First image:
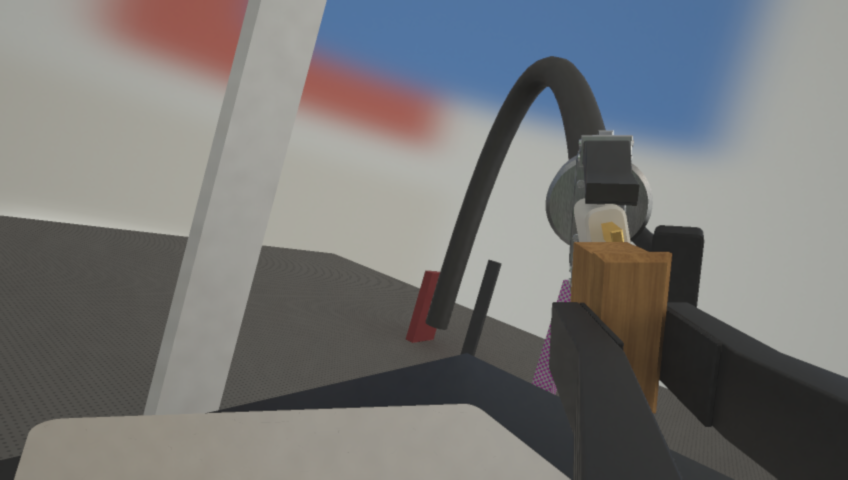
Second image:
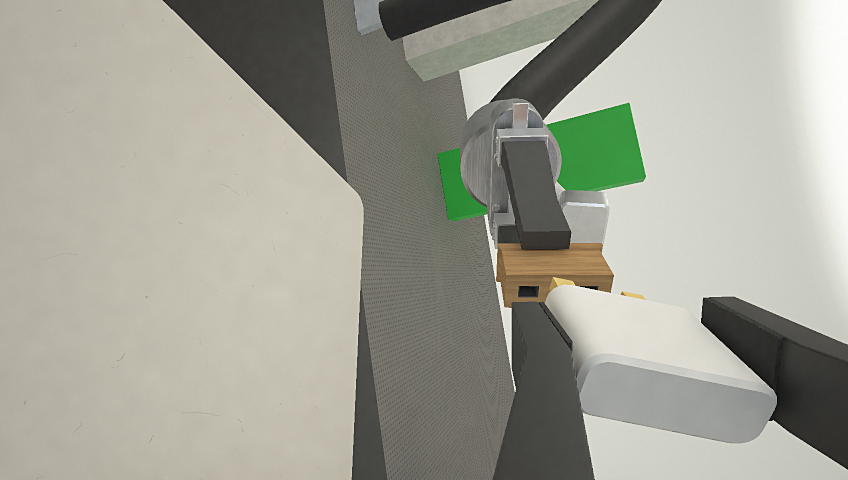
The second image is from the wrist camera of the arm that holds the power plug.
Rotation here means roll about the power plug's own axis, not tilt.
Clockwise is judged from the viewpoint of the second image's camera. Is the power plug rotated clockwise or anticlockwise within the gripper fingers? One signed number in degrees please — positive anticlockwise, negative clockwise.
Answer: -13
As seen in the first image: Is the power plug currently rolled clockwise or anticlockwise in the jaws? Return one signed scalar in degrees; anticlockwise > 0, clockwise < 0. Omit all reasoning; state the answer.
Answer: 13
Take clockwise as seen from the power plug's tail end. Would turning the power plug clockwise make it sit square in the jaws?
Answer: No
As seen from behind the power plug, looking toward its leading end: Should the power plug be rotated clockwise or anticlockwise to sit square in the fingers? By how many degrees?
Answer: Anticlockwise, 13 degrees
